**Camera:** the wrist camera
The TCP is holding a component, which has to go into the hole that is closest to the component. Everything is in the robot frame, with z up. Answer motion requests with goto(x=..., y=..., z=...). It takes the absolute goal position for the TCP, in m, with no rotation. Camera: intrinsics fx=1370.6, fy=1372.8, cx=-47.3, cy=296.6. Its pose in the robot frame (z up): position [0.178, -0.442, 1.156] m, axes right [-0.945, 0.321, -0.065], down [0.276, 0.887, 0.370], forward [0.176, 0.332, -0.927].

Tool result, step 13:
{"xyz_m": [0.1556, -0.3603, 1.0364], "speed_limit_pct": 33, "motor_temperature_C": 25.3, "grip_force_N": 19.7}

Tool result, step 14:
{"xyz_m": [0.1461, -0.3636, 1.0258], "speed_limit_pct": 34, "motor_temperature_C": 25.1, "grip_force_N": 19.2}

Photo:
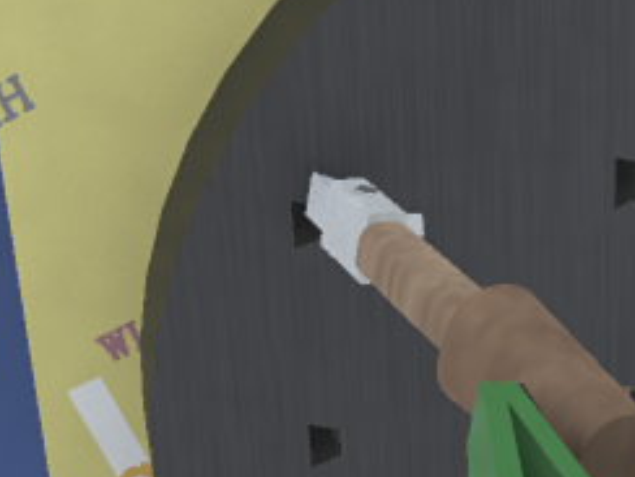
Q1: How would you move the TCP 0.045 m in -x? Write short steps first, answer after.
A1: Now at [0.1461, -0.3636, 1.0258]
Move by [-0.0450, 0.0000, 0.0000]
x: 0.1461 - 0.0450 = 0.1011
y: -0.3636 + 0.0000 = -0.3636
z: 1.0258 + 0.0000 = 1.0258
Final answer: goto(x=0.1011, y=-0.3636, z=1.0258)
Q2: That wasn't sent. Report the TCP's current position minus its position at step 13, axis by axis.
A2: [-0.0095, -0.0033, -0.0106]
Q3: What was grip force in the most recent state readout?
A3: 19.2 N
